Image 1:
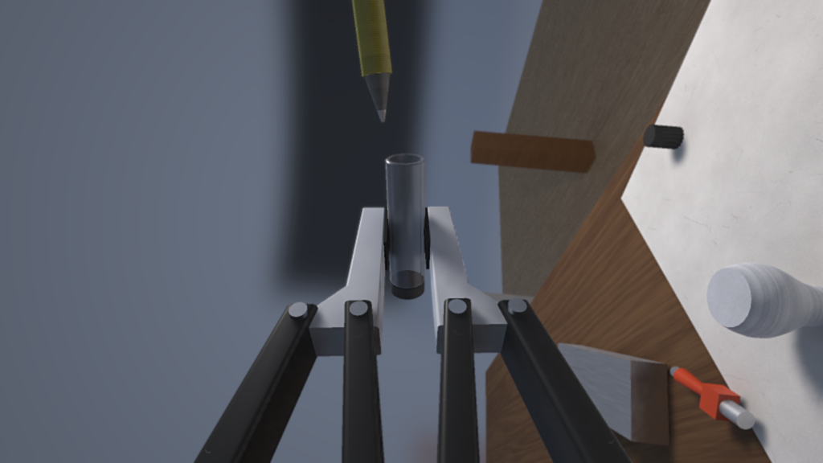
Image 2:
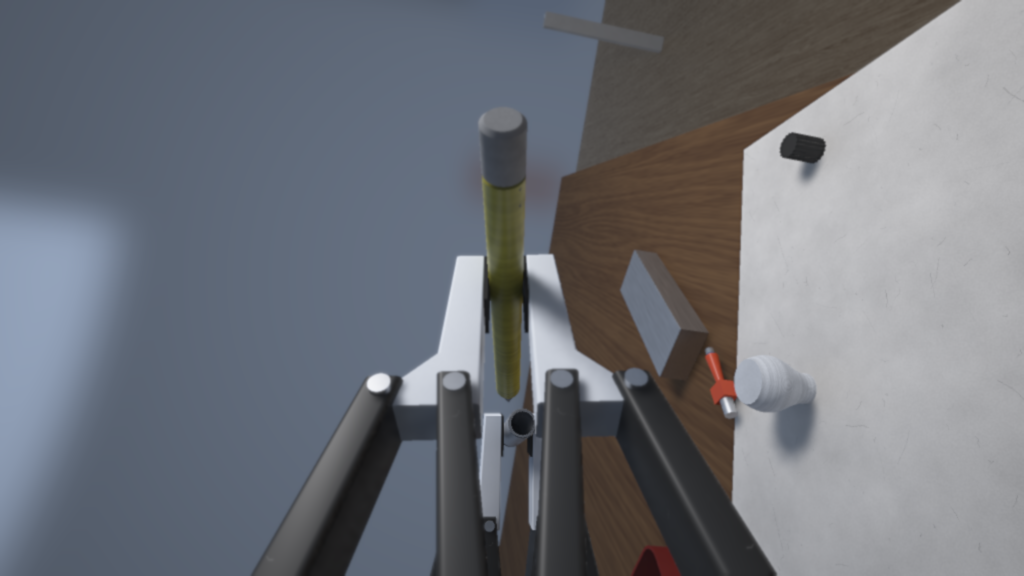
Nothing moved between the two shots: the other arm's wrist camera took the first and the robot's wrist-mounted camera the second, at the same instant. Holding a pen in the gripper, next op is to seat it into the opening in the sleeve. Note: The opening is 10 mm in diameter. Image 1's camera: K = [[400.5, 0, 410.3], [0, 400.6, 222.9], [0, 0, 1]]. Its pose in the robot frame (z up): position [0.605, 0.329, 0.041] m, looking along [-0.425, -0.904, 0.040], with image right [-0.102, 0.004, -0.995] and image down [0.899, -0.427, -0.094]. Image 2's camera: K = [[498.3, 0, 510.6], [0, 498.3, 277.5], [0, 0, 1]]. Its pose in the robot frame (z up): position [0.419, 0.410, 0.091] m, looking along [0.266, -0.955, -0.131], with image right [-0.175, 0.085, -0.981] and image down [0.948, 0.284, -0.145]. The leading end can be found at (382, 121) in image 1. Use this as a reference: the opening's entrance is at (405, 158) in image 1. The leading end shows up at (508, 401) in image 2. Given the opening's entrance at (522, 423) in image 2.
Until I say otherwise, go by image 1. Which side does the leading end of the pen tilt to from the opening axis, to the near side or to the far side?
near side
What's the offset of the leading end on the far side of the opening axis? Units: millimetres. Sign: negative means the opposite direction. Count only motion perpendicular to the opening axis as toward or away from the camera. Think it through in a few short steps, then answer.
Leading end at (382, 121), opening at (405, 158)
Gap along the axis ≈ 10.1 mm
Pushed straight in, it lands at (384, 152)
Its miss has a component of 6.7 px to the far side
Scale that way ≈ 0.85 px/mm
Offset = 6.7 / 0.85 = 7.9 mm
Final answer: 7.9
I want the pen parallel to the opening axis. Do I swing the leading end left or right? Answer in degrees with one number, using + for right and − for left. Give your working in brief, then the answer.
Leading end at (382, 121)
30 mm back along its center line: (370, 20)
If it were straight, that would be at (378, 15)
The difference has a component of 9.3 px left
At about 3.39 px/mm, that's 9.3 / 3.39 = 2.7 mm
Its back end leans asin(2.7 / 30) = 5° that way, so its leading end points right
Final answer: -5
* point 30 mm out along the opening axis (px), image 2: (532, 413)
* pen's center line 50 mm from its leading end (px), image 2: (507, 344)
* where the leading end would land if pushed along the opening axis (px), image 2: (506, 404)
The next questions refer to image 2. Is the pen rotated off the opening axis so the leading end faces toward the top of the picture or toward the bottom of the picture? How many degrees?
down, 13°
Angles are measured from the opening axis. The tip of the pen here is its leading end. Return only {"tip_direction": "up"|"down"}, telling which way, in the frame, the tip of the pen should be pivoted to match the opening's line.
{"tip_direction": "up"}
